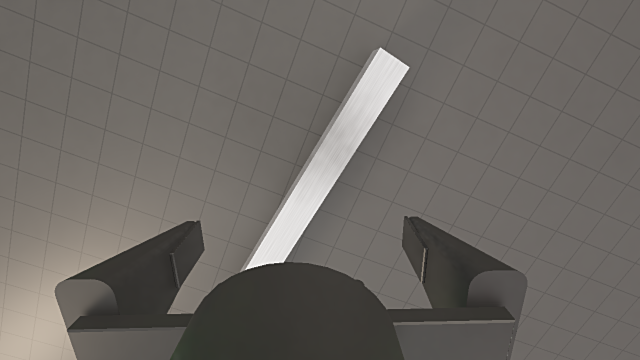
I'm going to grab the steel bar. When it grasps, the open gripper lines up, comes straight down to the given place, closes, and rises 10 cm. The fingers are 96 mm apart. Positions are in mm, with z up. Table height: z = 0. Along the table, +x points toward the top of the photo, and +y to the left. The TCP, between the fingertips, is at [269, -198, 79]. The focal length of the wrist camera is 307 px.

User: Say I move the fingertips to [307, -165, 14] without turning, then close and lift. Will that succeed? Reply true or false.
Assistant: false

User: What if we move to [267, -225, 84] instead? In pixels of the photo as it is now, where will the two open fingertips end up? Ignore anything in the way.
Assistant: [258, 244] and [462, 240]

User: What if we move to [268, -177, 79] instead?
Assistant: [159, 237] and [359, 233]

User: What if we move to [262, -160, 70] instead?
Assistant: [137, 239] and [323, 235]

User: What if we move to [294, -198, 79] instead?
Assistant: [196, 186] and [407, 182]

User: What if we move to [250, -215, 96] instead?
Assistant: [233, 291] and [447, 287]

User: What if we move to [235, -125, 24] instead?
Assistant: [130, 241] and [270, 238]

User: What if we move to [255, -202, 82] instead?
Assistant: [213, 265] and [410, 260]
